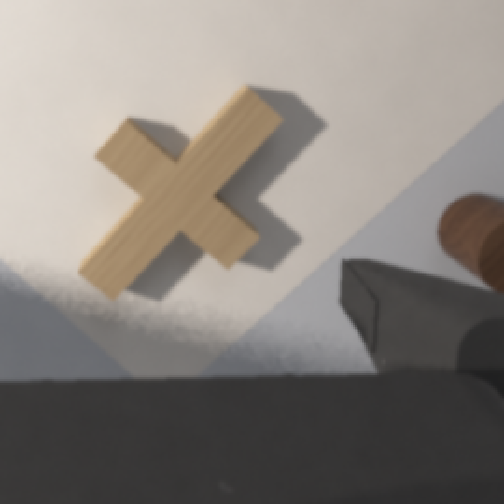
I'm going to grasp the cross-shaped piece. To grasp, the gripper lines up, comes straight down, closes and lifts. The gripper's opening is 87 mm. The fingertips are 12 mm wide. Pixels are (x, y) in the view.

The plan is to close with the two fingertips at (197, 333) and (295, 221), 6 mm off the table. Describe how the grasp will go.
The fingers miss it, and close on air.
